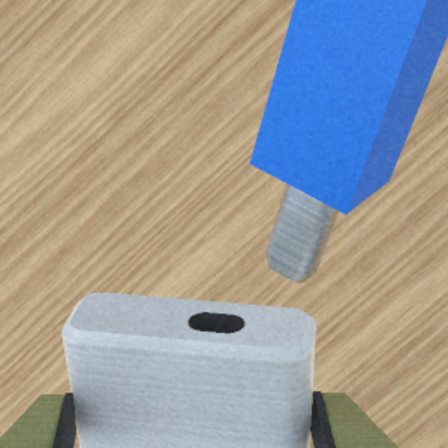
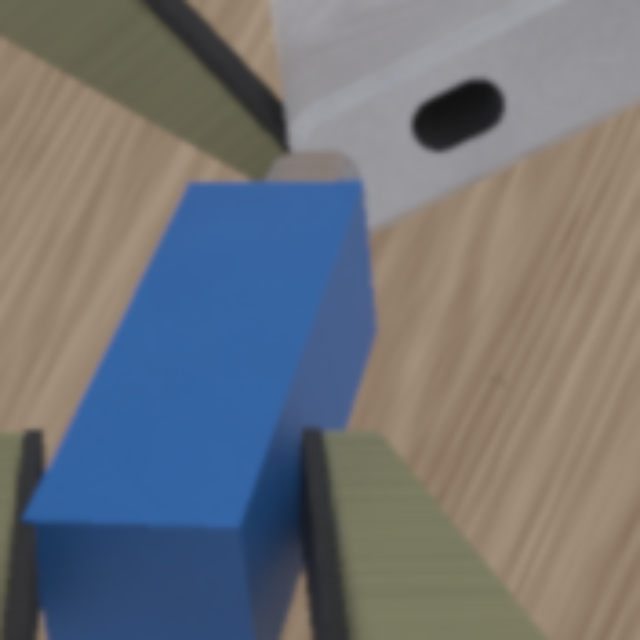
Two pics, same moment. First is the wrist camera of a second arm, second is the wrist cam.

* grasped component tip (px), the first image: (287, 271)
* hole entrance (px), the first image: (216, 322)
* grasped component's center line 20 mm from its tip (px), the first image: (332, 139)
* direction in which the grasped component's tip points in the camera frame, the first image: [-0.24, 0.71, 0.66]
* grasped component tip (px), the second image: (319, 168)
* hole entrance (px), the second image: (458, 115)
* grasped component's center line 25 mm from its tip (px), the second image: (259, 319)
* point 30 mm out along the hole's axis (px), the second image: (502, 250)
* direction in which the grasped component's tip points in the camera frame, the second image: [0.21, -0.58, 0.79]
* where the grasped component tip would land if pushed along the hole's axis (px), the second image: (309, 109)
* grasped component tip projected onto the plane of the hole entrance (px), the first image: (285, 354)
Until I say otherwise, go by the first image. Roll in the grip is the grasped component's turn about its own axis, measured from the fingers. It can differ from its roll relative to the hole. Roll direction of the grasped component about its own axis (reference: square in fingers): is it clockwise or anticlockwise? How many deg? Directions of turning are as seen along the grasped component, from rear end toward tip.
7° anticlockwise
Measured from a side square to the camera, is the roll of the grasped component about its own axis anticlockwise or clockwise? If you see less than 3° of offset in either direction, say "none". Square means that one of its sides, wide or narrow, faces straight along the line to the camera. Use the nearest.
clockwise
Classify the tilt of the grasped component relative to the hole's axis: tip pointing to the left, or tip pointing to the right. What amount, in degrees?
15° left
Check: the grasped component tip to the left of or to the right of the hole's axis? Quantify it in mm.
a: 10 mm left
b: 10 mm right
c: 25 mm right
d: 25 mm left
b
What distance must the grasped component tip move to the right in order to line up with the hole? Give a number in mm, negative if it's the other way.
-10
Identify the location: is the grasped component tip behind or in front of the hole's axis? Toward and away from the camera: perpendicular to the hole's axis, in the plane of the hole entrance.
in front
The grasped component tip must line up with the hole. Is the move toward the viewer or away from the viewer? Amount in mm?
9 mm away
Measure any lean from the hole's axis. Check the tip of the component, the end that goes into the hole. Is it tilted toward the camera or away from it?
Away from it
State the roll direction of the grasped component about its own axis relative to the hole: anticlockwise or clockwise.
clockwise
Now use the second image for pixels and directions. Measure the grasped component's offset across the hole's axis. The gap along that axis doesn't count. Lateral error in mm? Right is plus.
-13 mm
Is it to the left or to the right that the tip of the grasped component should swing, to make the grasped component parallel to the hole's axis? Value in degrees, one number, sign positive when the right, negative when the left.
-15
